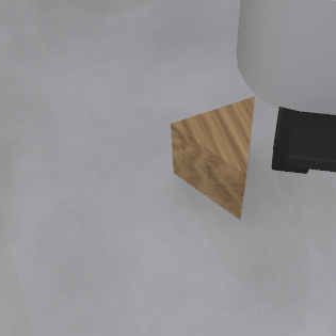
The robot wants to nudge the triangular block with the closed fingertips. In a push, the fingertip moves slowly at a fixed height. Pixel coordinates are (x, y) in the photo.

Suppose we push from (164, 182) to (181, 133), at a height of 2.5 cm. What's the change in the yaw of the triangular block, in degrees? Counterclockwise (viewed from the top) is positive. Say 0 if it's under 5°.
-43
